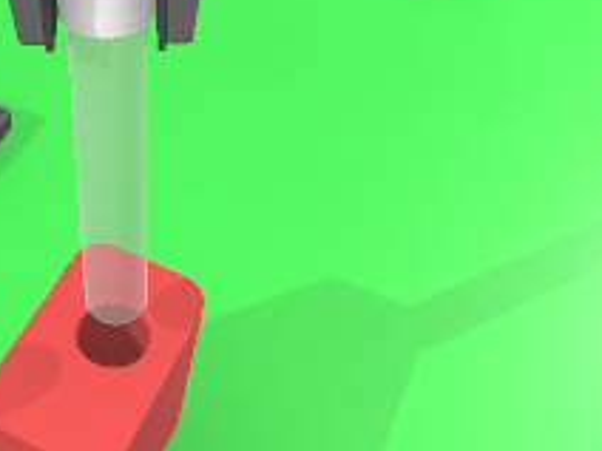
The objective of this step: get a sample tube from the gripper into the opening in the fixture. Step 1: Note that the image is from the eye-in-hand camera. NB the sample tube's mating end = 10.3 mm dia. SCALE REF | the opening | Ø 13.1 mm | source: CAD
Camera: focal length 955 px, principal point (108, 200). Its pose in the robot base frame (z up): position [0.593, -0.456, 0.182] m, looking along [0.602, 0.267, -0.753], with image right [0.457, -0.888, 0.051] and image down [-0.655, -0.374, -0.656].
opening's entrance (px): (112, 335)
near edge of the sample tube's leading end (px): (114, 324)
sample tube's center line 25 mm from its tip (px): (113, 193)
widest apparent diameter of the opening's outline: 75 px
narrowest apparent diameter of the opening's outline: 63 px
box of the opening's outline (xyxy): [75, 304, 150, 367]
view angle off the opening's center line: 33 degrees
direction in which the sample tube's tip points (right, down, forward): [0.03, 0.73, 0.69]
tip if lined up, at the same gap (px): (115, 307)
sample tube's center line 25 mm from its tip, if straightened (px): (126, 205)
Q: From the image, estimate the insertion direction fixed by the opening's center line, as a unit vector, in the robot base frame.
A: [0.00, 0.00, -1.00]
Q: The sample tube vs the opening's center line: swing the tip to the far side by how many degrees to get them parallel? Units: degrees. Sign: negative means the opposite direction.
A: 5
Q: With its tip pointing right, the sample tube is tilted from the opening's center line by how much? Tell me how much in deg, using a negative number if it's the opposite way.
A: 5
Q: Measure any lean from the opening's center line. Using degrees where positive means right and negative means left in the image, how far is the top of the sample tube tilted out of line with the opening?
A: -5°
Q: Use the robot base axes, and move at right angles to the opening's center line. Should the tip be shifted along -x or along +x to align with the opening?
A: -x
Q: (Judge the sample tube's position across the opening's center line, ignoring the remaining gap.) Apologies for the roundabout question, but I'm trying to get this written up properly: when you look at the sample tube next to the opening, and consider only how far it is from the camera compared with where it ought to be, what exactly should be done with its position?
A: Move it closer to the camera
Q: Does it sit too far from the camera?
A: Yes.
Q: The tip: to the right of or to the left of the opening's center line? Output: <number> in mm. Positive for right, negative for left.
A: 0.1
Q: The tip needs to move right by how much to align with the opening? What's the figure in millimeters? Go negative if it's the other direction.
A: -0.1
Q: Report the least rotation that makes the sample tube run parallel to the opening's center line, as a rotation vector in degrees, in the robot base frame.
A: [6, -3, 0]
